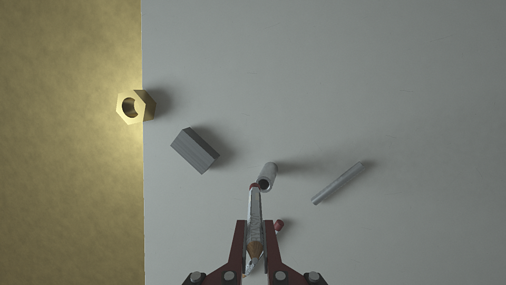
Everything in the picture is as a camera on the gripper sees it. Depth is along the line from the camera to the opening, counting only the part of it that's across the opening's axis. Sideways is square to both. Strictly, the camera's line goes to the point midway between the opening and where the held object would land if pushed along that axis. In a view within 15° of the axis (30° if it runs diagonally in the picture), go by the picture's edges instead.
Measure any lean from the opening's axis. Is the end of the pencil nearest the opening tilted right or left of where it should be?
left
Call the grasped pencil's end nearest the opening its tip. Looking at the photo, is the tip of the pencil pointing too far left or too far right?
It's pointing too far left.
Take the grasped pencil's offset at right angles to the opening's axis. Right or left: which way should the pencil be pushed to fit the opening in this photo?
It should be pushed to the right.
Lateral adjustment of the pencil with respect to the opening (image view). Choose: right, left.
Right
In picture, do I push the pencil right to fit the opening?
Yes
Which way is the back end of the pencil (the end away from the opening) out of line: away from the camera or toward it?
Toward it
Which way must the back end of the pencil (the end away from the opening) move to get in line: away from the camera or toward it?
Away from the camera
